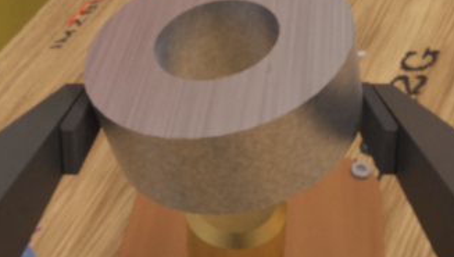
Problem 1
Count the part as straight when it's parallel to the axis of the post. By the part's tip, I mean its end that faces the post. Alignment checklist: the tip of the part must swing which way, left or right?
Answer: left
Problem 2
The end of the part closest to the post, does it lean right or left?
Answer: It leans right.
